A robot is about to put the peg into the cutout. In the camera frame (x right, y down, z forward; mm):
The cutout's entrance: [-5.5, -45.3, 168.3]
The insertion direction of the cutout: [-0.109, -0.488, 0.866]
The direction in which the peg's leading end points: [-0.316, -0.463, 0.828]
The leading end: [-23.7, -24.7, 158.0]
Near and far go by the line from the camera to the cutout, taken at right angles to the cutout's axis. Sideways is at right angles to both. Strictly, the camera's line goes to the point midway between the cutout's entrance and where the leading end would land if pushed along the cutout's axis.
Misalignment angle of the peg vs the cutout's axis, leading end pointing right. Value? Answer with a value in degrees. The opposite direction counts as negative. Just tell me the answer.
-12
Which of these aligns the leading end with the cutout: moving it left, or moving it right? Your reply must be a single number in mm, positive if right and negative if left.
20.8
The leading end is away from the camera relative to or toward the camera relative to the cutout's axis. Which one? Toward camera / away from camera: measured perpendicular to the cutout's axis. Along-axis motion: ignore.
away
